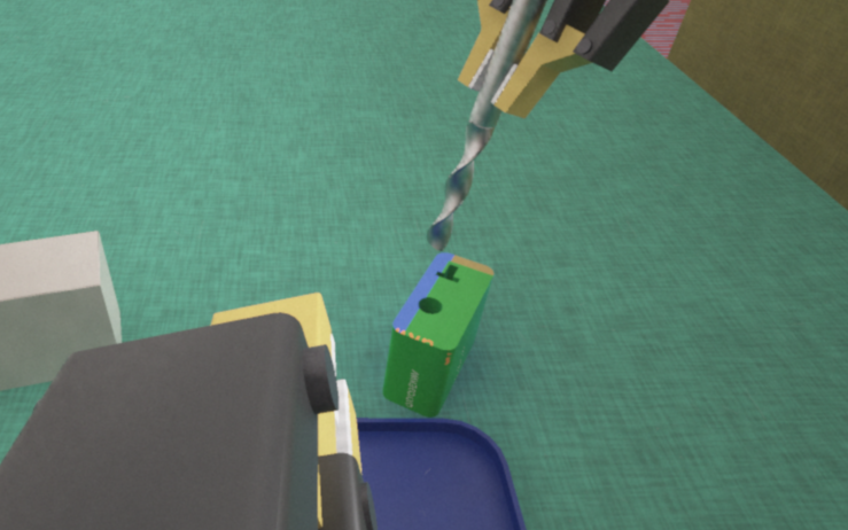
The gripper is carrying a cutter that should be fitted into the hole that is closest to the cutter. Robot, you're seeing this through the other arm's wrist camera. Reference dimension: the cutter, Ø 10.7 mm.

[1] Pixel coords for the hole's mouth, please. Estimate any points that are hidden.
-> (430, 305)
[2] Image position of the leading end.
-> (434, 244)
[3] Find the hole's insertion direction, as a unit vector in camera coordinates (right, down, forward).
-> [-0.02, 0.75, 0.66]
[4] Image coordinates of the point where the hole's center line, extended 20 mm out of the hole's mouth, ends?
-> (436, 275)
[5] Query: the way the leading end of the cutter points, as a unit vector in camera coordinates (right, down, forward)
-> [-0.16, 0.73, 0.67]
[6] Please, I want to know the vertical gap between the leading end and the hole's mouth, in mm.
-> 40.8 mm
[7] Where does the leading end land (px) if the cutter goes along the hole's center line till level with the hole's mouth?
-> (422, 308)
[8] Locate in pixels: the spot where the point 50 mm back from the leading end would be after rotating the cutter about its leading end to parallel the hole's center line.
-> (454, 146)
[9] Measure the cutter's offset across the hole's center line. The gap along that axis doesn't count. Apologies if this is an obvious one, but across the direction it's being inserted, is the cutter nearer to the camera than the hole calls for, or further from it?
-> nearer
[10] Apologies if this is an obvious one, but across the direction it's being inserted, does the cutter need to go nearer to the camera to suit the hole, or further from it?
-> further
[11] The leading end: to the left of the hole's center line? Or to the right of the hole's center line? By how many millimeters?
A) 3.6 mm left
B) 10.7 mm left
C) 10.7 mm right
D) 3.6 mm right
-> A
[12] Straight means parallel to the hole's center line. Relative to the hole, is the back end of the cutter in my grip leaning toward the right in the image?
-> Yes
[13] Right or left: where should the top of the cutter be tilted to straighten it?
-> left
